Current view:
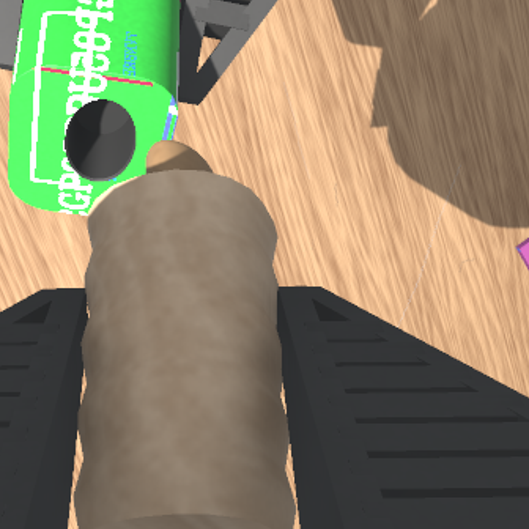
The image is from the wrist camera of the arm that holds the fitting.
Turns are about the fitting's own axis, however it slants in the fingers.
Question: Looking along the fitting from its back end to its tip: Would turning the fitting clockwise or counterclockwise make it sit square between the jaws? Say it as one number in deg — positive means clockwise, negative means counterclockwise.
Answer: 22
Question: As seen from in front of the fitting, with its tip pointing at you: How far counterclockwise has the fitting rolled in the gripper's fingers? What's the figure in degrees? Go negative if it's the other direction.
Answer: -22
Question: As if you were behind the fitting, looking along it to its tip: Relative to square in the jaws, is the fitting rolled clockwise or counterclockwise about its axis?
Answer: Counterclockwise
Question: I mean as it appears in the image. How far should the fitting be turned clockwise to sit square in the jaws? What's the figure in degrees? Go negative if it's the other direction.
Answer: 22
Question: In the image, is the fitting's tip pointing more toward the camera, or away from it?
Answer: Away
